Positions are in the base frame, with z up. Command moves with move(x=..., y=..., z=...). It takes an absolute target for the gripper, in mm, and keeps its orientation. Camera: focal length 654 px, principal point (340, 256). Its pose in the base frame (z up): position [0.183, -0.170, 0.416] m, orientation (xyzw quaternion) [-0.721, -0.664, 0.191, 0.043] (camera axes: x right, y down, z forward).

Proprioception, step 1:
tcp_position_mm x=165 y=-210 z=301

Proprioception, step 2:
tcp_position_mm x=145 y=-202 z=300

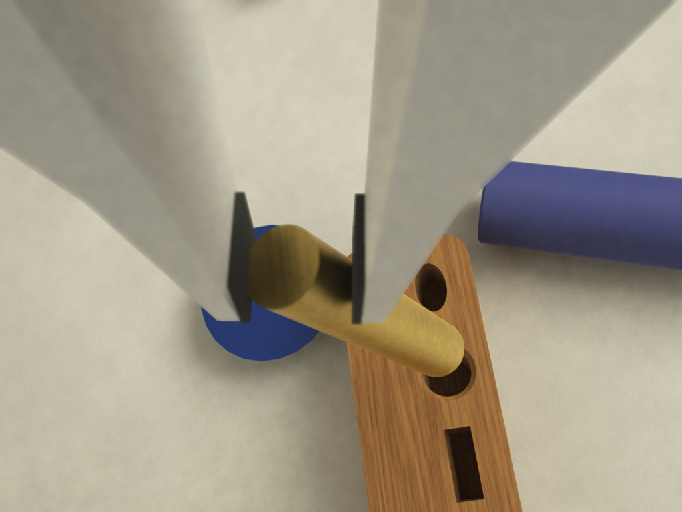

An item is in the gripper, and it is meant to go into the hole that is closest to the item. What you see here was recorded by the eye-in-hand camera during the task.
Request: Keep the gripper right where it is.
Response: move(x=145, y=-202, z=300)

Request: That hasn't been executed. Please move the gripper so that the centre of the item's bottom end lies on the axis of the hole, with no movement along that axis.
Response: move(x=146, y=-202, z=300)
